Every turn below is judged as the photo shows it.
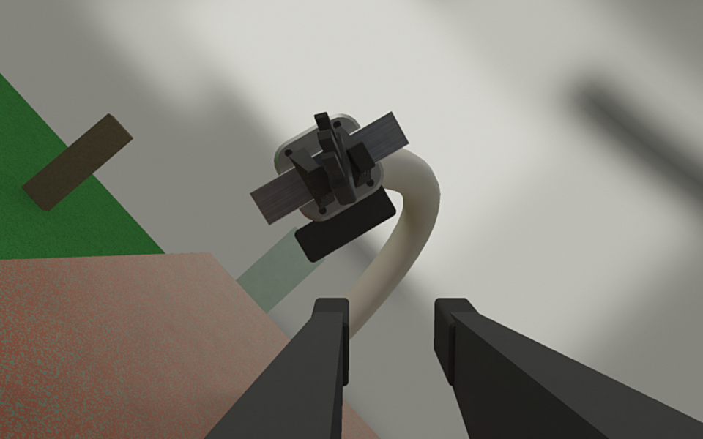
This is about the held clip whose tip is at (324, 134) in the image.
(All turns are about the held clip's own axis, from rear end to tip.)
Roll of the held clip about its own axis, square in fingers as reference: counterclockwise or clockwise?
Clockwise

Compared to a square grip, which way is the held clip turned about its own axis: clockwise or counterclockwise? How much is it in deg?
Clockwise, 19 deg

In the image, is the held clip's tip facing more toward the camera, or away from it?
Toward
